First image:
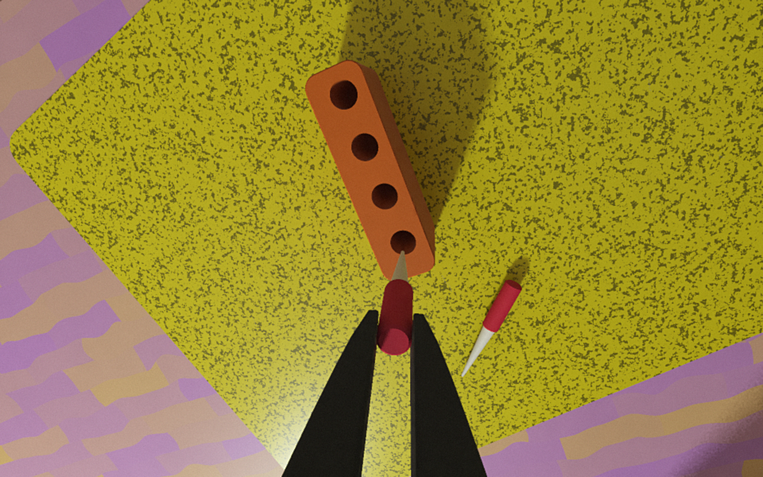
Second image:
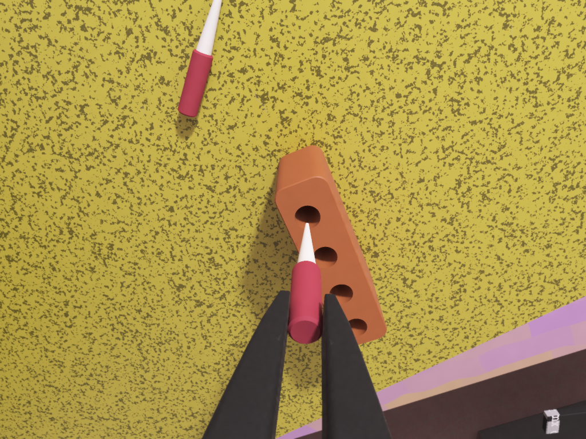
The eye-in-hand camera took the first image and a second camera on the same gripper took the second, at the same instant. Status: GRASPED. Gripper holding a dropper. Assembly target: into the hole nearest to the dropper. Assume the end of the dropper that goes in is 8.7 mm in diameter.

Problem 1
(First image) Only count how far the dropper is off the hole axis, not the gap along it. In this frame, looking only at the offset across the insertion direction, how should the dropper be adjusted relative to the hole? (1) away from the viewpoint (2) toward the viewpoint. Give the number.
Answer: 2
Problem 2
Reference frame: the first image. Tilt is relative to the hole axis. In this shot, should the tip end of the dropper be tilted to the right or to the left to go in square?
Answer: It should be tilted to the right.
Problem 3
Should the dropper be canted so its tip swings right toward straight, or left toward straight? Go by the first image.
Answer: Right
